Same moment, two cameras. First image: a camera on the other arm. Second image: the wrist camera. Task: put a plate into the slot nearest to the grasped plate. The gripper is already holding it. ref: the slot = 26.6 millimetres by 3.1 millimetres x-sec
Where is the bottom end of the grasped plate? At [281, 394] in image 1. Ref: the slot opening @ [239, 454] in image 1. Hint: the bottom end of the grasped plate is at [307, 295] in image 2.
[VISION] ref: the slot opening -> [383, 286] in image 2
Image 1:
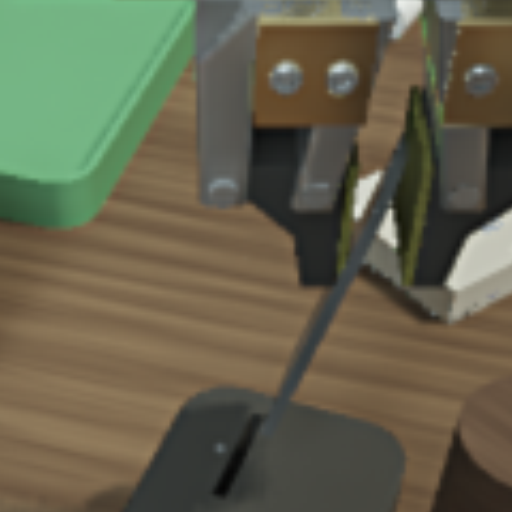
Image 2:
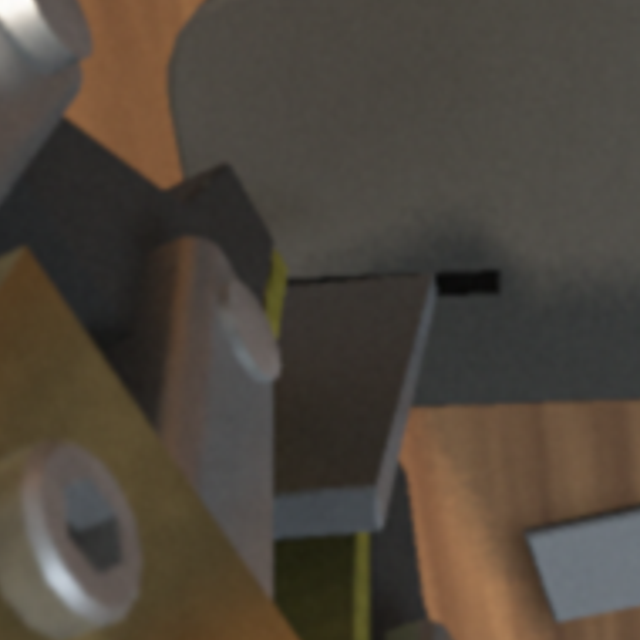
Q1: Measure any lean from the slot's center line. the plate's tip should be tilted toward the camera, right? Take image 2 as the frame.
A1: yes
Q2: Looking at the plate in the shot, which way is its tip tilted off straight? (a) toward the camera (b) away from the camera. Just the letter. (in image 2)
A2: b
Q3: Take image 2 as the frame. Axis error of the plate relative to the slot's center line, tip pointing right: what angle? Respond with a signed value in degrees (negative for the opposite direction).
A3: +4.5
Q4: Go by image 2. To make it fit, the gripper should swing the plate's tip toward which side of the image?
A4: Left
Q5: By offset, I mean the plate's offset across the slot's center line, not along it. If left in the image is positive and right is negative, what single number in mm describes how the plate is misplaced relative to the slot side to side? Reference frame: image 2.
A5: +8 mm
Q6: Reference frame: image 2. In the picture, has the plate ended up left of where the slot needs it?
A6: Yes
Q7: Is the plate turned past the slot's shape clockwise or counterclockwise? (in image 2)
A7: counterclockwise
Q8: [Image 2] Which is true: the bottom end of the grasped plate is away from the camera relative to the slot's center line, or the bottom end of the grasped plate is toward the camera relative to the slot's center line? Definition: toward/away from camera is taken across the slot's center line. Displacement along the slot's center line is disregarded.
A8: Toward
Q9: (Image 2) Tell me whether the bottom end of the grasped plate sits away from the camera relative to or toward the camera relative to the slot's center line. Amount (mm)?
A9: 5 mm toward
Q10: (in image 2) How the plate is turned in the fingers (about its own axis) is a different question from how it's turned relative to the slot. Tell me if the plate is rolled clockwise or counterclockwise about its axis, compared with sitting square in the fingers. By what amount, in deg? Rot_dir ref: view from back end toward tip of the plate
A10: 18.3° clockwise
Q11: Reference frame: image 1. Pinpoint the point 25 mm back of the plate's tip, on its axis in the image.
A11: [325, 308]
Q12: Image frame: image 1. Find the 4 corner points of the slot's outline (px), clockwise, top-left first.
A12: [252, 412], [265, 416], [225, 498], [210, 494]
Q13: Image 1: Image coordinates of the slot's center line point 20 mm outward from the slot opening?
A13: [243, 383]
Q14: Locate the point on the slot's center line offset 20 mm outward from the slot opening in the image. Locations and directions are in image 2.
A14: [369, 379]
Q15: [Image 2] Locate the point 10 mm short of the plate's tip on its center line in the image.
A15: [290, 318]
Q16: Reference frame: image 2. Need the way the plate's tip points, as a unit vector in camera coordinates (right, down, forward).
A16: [0.05, -0.25, 0.97]
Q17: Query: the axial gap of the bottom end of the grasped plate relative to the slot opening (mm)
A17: 14
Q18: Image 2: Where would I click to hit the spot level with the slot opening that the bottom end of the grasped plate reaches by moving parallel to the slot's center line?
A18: [323, 236]
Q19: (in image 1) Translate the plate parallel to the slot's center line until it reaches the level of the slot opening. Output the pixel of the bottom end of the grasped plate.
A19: [277, 443]
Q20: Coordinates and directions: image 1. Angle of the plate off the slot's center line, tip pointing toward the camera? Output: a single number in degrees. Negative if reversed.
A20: -4.2
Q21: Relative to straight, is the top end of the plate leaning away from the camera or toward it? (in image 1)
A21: It leans 4.2 degrees toward the camera.
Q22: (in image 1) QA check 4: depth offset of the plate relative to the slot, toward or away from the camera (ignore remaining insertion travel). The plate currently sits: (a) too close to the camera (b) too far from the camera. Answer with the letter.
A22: b
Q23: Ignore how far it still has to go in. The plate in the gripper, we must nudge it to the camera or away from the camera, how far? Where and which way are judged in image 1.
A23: To the camera, 4 mm.
